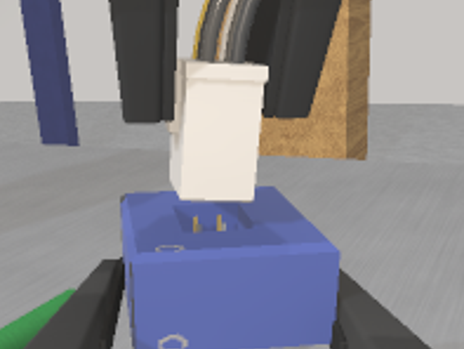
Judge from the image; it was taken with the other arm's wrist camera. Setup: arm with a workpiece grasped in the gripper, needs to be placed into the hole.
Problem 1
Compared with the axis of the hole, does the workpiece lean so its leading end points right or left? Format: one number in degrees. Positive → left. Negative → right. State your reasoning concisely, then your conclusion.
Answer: Leading end at [208, 190]
10 mm back along its center line: [213, 126]
If it were straight, that would be at [208, 126]
The difference has a component of 4.5 px right
At about 6.62 px/mm, that's 4.5 / 6.62 = 0.7 mm
Its rear end leans asin(0.7 / 10) = 4° that way, so its leading end points left
So: 4
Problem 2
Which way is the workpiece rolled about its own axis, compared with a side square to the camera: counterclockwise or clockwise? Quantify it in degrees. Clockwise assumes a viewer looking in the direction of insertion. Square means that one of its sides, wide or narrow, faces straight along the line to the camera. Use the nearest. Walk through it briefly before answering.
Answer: Across its leading end, its midline runs from [174, 189] to [242, 191]
Square to the camera, that would run from [174, 188] to [243, 193]
So it's rolled about 11° counterclockwise
So: 11° counterclockwise
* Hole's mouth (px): [212, 216]
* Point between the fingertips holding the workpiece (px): [210, 92]
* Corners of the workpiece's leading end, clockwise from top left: [169, 180], [233, 181], [253, 202], [179, 201]
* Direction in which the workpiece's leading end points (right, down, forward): [-0.06, 0.95, 0.32]
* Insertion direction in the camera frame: [0.01, 0.94, 0.35]
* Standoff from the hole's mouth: 5.1 mm
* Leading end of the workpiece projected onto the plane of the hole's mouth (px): [208, 221]
